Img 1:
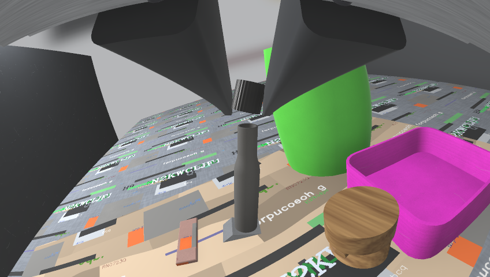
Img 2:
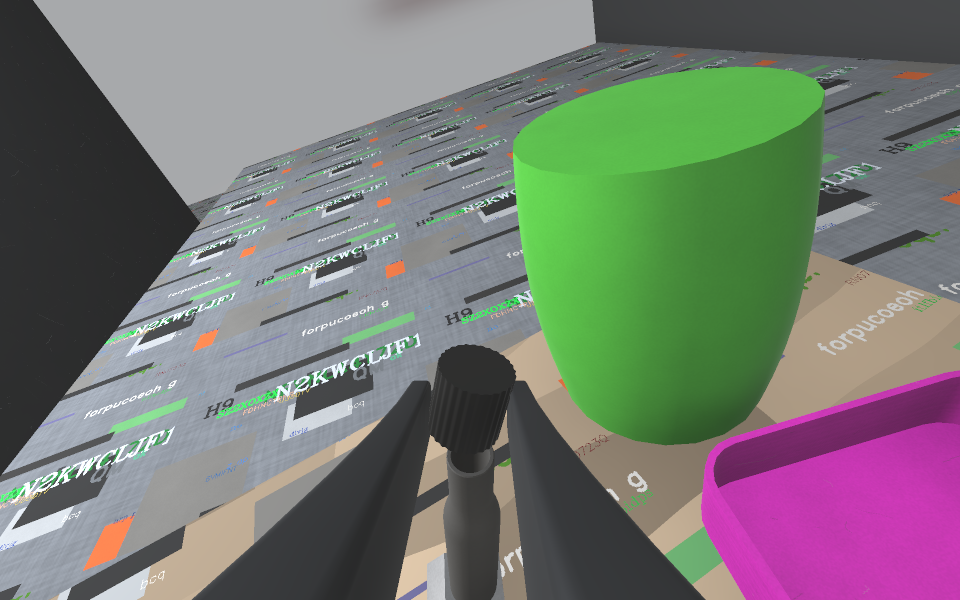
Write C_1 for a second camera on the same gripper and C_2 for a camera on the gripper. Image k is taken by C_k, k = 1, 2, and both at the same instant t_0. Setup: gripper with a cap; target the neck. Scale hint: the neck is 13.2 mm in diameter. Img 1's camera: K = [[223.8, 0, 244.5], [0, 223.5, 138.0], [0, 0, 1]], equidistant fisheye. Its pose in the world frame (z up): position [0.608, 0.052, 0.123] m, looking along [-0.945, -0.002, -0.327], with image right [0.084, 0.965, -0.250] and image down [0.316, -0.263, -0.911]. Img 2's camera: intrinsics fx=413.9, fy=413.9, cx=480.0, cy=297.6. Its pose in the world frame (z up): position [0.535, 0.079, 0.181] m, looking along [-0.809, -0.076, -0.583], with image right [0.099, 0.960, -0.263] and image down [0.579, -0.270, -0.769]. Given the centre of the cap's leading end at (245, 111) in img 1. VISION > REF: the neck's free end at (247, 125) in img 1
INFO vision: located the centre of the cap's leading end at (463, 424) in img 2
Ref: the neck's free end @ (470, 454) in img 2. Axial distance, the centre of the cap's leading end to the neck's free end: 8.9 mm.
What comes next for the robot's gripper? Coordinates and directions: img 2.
Swing the cap's tail end 12 degrees to the left and 7 degrees toward the viewer, pivoting on its leading end. Move the cap 1.5 mm to the right and 3.1 mm toward the viewer. Then push it straight on.
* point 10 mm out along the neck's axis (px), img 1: (248, 110)
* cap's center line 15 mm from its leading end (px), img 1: (250, 88)
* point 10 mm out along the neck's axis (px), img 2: (469, 431)
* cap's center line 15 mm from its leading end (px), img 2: (474, 381)
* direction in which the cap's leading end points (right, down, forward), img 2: [-0.19, 0.87, 0.46]
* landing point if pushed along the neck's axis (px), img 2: (464, 445)
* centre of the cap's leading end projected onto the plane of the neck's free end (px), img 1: (245, 124)
